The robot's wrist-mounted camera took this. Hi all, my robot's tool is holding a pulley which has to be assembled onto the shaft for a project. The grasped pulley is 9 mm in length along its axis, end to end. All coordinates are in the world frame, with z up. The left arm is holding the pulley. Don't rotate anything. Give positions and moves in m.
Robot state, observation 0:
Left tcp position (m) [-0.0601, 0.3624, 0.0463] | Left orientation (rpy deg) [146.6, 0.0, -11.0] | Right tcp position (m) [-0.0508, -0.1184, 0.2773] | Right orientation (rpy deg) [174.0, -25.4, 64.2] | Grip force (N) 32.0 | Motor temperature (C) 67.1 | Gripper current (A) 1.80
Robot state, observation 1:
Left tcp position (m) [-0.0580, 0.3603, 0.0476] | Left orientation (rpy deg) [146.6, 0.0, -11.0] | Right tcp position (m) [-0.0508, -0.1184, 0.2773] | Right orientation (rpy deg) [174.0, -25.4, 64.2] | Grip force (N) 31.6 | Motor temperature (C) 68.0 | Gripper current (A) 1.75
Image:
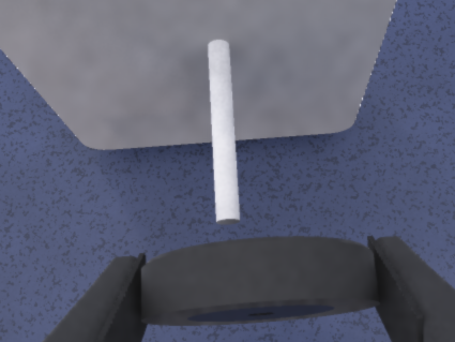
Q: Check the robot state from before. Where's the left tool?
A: [-0.0580, 0.3603, 0.0476]
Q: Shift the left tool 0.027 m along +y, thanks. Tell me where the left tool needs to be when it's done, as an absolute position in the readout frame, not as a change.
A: [-0.0580, 0.3873, 0.0476]
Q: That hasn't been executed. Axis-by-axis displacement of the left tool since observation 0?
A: [0.0021, -0.0021, 0.0013]
